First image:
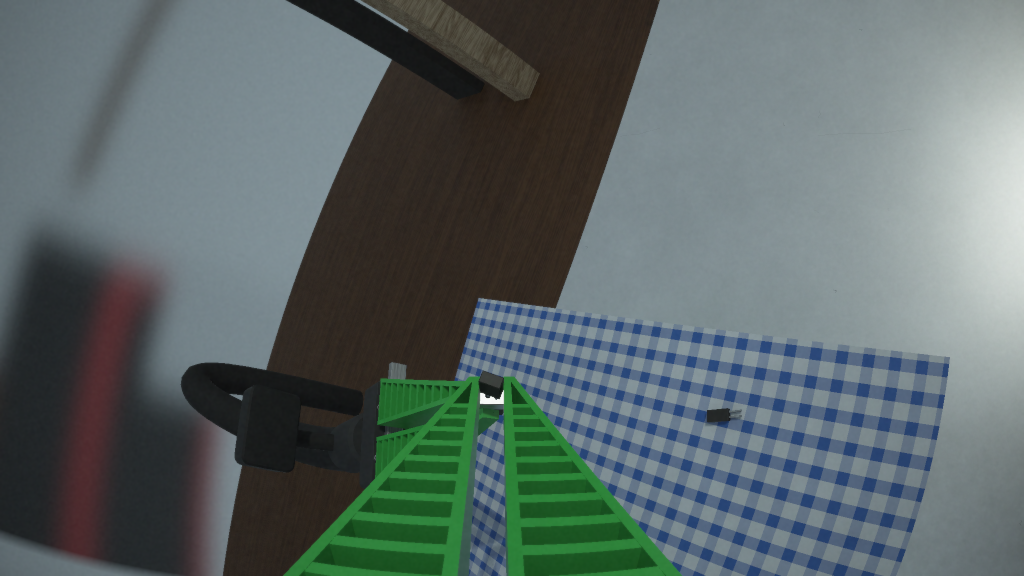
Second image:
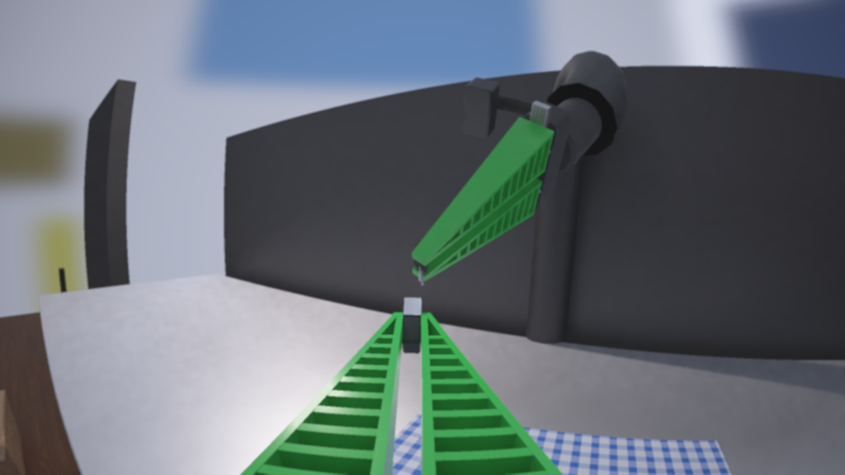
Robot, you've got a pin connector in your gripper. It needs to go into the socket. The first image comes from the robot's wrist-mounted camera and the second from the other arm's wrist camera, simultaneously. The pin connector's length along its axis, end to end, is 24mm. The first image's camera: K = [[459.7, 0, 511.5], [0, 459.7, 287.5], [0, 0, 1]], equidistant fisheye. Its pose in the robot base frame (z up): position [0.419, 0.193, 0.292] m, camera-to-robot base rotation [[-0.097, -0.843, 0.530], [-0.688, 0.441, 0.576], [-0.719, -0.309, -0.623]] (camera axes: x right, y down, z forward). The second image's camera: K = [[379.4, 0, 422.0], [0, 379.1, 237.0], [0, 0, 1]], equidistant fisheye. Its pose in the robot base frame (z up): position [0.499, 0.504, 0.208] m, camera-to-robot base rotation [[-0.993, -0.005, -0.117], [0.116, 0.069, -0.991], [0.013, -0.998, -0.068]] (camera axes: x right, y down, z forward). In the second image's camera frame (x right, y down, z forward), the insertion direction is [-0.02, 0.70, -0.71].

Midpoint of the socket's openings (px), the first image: (492,395)
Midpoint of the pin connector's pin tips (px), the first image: (492,396)
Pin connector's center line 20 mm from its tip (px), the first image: (491,382)
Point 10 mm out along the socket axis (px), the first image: (492,390)
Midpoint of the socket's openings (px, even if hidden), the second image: (413,304)
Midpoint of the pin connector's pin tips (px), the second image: (421,282)
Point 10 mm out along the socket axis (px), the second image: (414,287)
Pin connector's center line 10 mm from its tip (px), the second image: (421,267)
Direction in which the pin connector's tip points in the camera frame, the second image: [0.00, 0.72, -0.69]
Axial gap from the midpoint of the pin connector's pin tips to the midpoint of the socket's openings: 13.3 mm
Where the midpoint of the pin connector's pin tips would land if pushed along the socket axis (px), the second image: (420,304)
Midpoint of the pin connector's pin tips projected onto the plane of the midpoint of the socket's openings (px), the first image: (491,403)
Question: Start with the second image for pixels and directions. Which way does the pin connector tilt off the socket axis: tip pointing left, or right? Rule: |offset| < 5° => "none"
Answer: none
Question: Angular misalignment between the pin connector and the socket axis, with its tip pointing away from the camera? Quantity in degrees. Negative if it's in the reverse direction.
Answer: +2
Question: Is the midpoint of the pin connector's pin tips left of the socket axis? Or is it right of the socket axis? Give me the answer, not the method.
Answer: Right
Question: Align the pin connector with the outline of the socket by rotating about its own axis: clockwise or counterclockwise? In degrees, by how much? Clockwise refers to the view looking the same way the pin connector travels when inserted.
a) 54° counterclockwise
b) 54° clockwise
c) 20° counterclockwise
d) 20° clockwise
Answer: c
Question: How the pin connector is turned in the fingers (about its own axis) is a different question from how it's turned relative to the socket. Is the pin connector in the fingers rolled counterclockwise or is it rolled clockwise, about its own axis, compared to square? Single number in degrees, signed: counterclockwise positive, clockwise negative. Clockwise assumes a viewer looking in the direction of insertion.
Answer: -20
